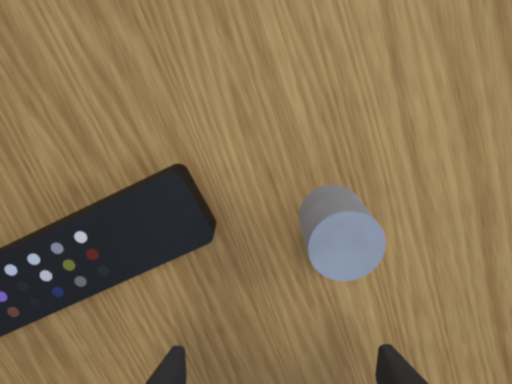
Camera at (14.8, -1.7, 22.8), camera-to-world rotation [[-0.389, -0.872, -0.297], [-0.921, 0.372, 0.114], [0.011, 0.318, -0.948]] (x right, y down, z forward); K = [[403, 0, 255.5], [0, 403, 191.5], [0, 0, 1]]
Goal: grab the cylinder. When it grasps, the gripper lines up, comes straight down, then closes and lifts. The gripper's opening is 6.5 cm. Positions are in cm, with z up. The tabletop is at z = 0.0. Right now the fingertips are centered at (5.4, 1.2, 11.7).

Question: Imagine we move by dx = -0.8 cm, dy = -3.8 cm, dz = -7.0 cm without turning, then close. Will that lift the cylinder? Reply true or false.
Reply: false

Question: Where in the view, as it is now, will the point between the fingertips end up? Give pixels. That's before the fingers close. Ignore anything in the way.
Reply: (347, 248)

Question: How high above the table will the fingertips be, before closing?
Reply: 4.7 cm

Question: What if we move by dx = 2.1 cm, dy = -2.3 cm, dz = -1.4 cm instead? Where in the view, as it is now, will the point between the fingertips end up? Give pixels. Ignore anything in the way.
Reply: (316, 267)

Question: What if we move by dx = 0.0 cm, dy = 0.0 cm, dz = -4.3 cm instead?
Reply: (274, 292)

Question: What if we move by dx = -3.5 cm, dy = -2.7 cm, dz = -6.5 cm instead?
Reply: (346, 305)
